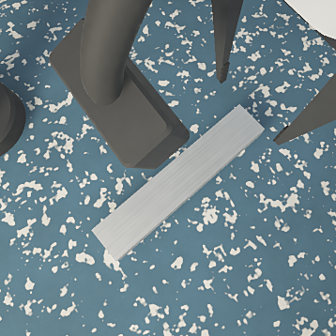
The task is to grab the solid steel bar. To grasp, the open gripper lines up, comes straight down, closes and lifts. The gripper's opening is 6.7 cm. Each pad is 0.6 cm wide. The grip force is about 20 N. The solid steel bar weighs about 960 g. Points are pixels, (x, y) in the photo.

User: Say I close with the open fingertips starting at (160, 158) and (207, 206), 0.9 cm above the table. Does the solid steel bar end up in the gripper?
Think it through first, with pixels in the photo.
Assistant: Way in: clear.
The fingers overlap it by 0.9 cm from their tips.
Width at the pads: 3.6 cm
Once gripped, the pads press on it head-on.
Weight: about 960 g
Center of mass: (182, 178), 0.2 cm horizontally from the middle of where it's gripped
The pads can hold that.
Answer: Yes.
